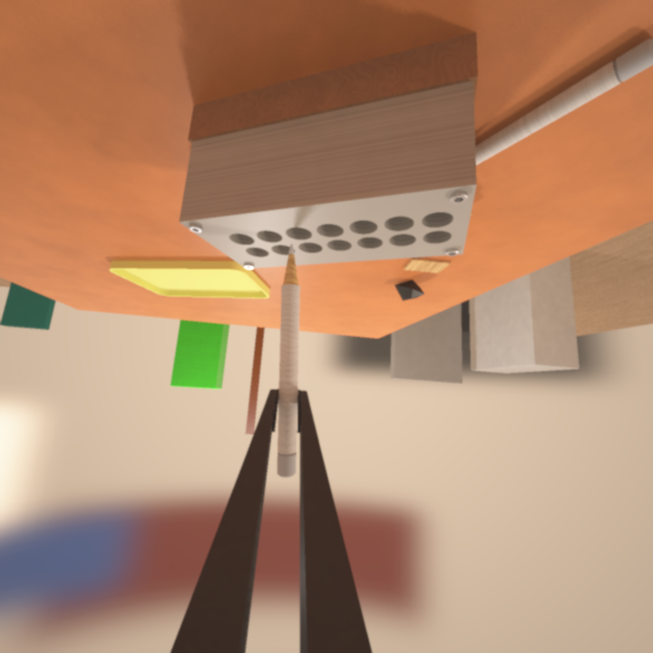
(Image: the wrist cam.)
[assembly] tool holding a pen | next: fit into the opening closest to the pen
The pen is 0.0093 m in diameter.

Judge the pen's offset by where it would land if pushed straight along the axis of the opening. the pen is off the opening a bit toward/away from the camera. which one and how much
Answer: away, 4.7 mm
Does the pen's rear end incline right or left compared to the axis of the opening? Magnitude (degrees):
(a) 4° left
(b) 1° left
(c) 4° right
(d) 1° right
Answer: c
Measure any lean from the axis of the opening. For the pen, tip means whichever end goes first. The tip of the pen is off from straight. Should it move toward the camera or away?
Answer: away
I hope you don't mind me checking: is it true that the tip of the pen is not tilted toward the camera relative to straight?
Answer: No
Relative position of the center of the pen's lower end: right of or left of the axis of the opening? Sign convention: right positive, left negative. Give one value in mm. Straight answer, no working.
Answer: -3.1
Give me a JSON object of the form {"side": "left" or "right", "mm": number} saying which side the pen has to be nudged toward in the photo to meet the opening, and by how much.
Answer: {"side": "right", "mm": 3.1}
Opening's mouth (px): x=298, y=233
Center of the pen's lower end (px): x=291, y=244
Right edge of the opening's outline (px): x=312, y=235
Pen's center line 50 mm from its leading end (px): x=289, y=343
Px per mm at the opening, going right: 2.1
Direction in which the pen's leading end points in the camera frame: [0.02, -1.00, 0.04]
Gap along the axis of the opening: 3.5 mm
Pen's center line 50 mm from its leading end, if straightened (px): x=282, y=342
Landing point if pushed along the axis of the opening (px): x=292, y=237
